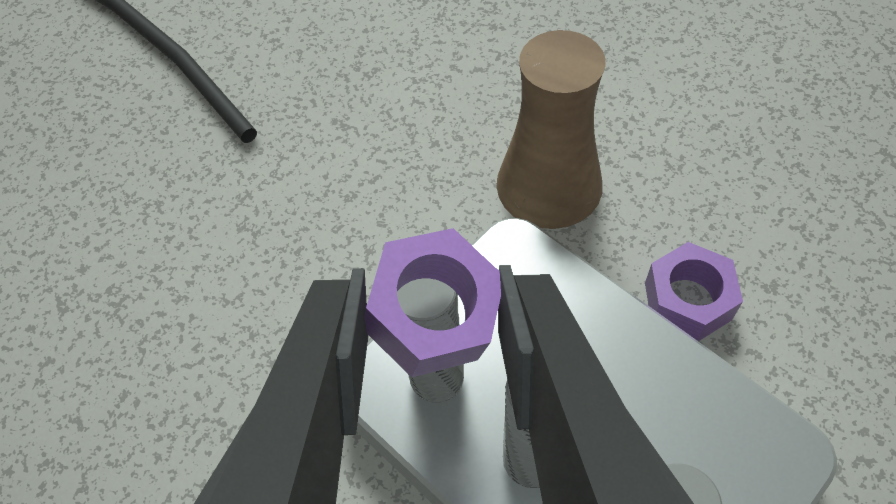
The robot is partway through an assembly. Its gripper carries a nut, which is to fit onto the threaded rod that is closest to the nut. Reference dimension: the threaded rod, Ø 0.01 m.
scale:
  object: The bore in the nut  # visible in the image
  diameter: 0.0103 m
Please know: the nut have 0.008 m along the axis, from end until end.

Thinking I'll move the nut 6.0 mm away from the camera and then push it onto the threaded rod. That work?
Not yet. Tilt the nut's rear end 11° left and 9° away from the camera, pivoting on its lower end. Then make that move, and push it straight on.

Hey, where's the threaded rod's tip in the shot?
(423, 289)

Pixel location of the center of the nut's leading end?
(427, 313)

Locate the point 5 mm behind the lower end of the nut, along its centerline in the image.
(433, 301)

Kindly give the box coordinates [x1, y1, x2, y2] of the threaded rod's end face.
[390, 261, 456, 319]

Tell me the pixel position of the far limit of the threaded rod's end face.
(418, 261)

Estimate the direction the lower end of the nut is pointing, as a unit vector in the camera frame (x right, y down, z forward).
[-0.17, 0.40, 0.90]

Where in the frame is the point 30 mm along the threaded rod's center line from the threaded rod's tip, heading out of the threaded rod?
(402, 162)

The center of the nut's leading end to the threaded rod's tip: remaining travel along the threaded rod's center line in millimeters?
4.1 mm

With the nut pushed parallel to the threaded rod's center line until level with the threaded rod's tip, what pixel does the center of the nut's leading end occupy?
(429, 326)

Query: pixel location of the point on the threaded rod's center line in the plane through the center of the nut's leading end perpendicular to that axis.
(420, 275)
